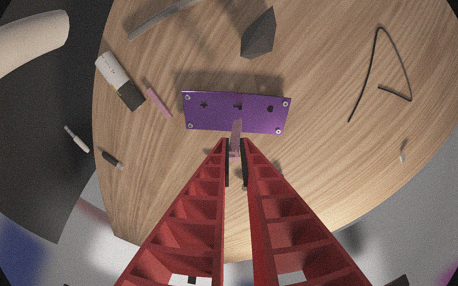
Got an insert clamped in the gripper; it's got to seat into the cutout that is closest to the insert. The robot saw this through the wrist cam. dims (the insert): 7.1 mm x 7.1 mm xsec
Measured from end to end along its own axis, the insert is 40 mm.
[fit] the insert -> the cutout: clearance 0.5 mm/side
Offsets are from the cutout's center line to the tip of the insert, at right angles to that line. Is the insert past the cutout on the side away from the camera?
Yes

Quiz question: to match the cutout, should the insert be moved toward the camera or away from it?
Toward it

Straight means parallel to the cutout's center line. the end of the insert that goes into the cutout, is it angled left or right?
right

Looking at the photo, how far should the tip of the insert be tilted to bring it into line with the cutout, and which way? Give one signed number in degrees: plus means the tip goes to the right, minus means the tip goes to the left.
-4°

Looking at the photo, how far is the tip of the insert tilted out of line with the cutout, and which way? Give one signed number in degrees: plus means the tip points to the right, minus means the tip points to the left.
4°
